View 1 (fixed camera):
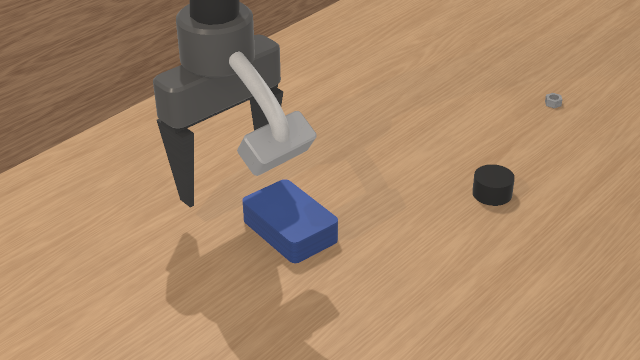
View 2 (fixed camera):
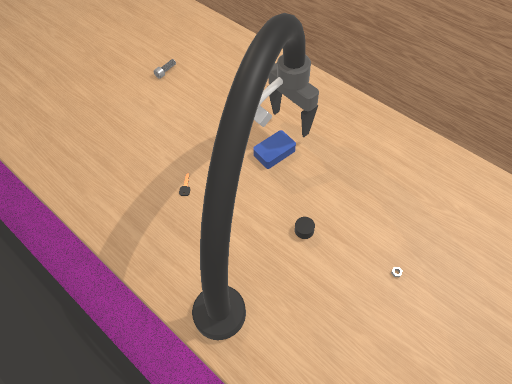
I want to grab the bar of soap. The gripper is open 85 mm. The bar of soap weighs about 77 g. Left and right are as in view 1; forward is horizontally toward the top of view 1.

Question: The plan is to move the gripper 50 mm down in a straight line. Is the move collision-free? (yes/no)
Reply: no
